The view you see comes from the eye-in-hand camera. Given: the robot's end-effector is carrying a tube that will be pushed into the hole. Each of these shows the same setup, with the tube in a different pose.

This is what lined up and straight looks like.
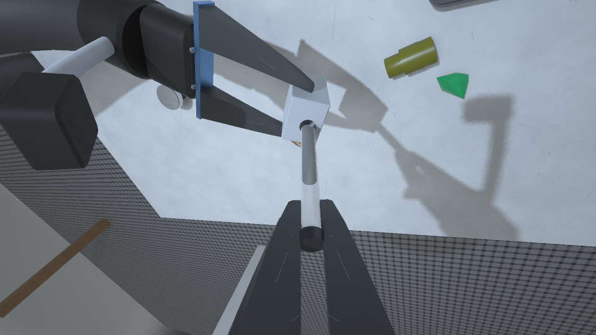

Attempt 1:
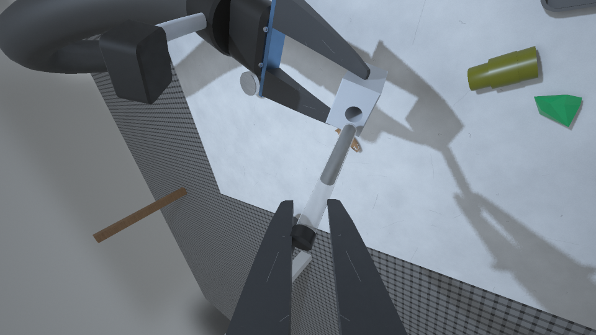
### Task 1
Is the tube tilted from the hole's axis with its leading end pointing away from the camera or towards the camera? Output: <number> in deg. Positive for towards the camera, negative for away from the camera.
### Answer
7.1
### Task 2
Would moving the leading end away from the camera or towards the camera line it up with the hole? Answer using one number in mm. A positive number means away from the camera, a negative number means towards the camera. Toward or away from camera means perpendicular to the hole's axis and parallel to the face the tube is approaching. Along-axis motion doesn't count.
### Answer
-6.5
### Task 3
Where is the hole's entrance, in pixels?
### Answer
(353,114)
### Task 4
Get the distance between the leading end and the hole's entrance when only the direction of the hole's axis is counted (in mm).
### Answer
10.9 mm
